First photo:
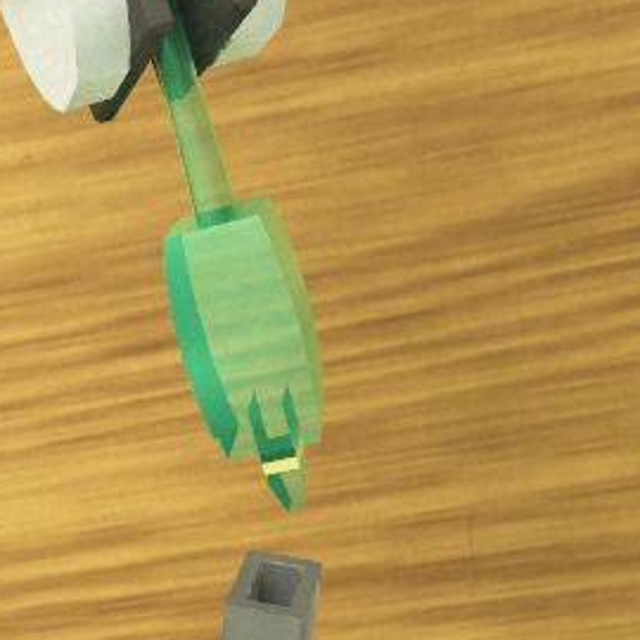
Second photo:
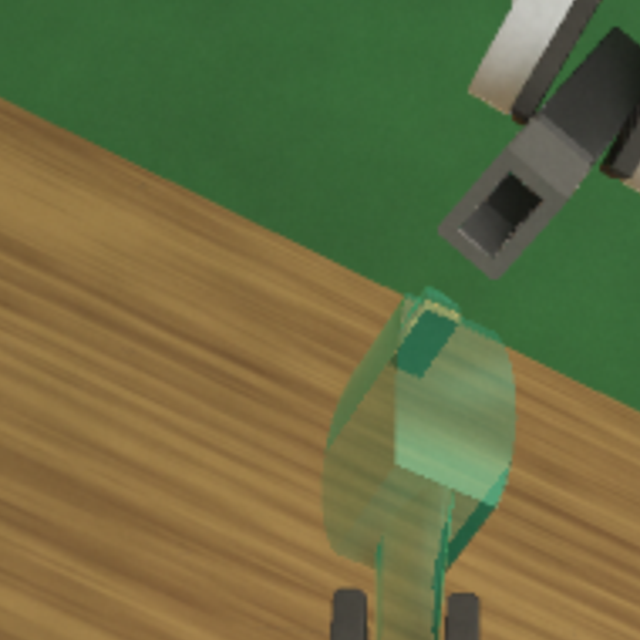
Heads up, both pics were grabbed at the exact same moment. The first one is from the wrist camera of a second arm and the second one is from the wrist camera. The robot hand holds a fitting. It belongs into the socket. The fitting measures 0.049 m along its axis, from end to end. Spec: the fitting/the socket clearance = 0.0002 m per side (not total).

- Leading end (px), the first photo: (297, 504)
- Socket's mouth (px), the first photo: (275, 582)
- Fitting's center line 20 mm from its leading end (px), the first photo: (229, 260)
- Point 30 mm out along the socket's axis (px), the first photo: (323, 180)
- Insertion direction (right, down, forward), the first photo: [-0.09, 0.92, 0.37]
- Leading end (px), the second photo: (425, 301)
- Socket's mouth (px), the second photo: (500, 215)
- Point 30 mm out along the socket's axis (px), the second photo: (353, 395)
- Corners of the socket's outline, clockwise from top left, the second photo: (509, 172), (542, 200), (491, 257), (459, 230)
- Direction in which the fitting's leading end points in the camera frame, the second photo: [0.05, -0.51, 0.86]
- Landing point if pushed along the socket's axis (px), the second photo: (437, 286)
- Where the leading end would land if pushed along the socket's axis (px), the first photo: (293, 536)
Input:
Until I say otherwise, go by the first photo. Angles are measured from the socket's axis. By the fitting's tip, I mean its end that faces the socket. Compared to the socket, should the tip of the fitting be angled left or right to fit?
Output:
Left.
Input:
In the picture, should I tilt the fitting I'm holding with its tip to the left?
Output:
Yes
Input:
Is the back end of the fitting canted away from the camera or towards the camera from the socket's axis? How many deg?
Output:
3° away
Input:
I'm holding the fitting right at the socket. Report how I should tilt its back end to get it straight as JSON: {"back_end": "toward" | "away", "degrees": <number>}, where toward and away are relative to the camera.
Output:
{"back_end": "toward", "degrees": 3}
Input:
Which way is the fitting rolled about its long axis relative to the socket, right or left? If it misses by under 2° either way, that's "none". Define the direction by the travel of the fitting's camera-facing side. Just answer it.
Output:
Right
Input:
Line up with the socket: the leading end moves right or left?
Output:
Left
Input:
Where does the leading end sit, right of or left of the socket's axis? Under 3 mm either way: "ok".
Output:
ok
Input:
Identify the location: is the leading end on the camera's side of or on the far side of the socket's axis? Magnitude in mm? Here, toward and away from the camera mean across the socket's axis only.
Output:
7.9 mm to the far side
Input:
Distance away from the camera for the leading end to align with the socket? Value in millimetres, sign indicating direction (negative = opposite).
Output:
-7.9
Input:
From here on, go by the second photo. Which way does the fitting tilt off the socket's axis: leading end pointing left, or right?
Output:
Left
